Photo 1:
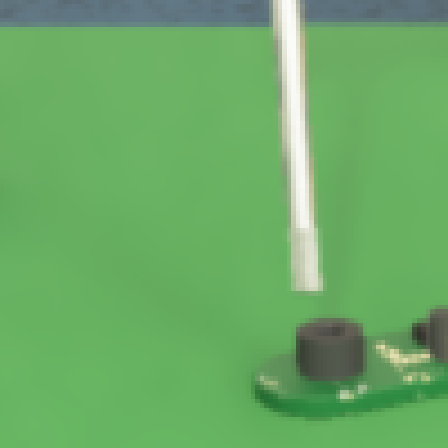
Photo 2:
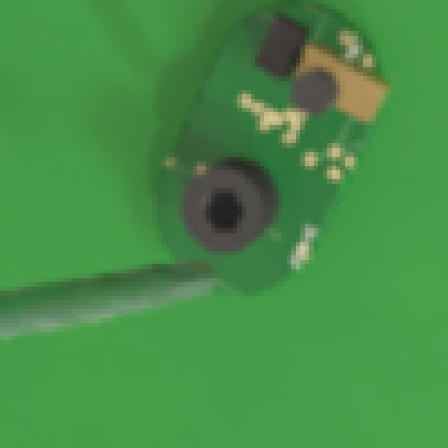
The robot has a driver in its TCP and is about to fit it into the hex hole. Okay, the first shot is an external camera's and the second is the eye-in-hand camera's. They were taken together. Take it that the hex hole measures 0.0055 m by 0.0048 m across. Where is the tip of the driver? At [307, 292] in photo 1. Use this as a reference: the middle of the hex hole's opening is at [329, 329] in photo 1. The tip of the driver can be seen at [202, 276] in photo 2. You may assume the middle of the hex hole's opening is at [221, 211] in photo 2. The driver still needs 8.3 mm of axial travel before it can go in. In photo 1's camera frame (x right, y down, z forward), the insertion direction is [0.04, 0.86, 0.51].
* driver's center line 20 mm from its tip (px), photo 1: [297, 162]
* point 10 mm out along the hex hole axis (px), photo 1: [328, 269]
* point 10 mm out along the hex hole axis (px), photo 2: [194, 230]
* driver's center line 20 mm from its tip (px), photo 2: [110, 294]
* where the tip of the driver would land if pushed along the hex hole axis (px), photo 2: [224, 259]
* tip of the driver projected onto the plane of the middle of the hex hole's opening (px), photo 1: [308, 341]

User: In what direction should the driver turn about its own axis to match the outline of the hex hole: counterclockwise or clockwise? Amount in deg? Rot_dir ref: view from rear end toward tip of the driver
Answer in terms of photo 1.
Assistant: Can't tell exactly from this view: somewhere between 26 degrees clockwise and 4 degrees counterclockwise. A closer look or another angle would help.

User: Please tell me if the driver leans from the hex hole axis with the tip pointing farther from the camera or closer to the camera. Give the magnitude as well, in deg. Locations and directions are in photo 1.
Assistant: 13 degrees closer

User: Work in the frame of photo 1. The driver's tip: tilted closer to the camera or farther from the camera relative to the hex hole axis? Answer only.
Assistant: closer

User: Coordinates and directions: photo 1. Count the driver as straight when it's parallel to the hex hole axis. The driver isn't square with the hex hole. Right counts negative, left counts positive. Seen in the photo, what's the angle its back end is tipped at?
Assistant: 3°

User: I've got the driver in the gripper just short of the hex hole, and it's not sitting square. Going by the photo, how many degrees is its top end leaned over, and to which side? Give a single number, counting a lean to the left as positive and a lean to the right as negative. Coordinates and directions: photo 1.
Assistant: 3°

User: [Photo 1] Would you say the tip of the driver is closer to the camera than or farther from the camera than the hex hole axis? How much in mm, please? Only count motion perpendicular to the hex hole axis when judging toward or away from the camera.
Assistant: 5 mm closer
